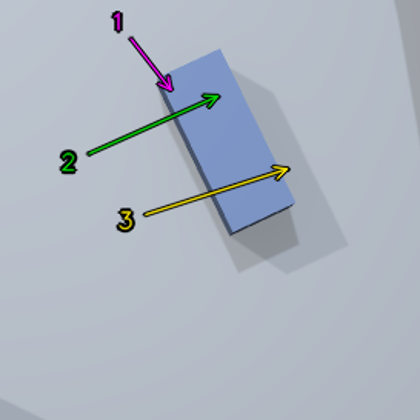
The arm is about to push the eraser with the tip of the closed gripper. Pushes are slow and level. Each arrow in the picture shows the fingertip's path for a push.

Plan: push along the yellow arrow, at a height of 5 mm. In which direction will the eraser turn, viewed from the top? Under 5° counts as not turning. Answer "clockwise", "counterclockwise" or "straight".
counterclockwise
